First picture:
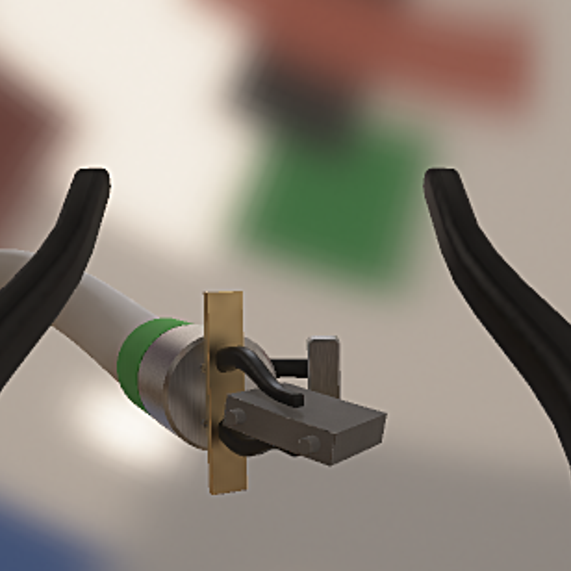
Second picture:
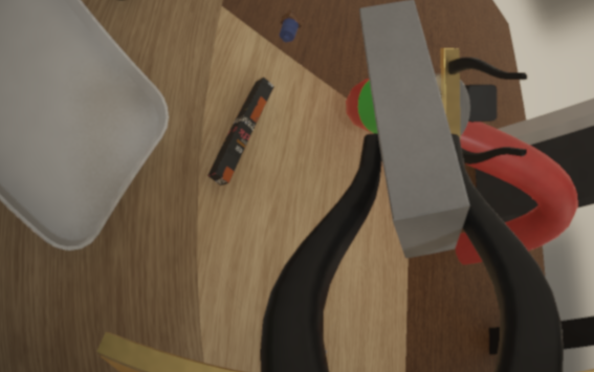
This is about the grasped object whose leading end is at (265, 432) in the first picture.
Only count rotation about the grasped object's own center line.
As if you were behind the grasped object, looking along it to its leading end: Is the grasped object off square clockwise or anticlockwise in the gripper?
anticlockwise
